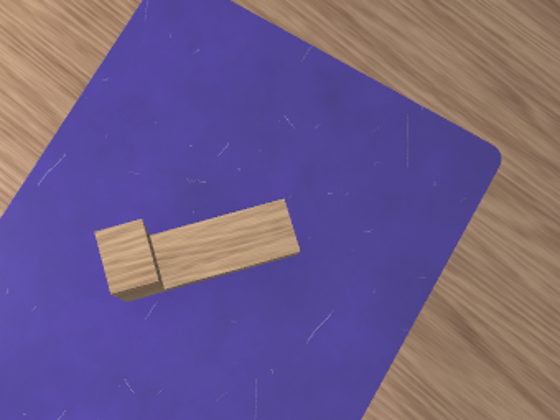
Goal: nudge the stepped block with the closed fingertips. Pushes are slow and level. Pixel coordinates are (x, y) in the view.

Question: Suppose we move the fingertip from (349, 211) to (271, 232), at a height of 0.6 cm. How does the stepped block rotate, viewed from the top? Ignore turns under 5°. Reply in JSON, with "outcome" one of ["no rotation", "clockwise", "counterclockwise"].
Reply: {"outcome": "no rotation"}
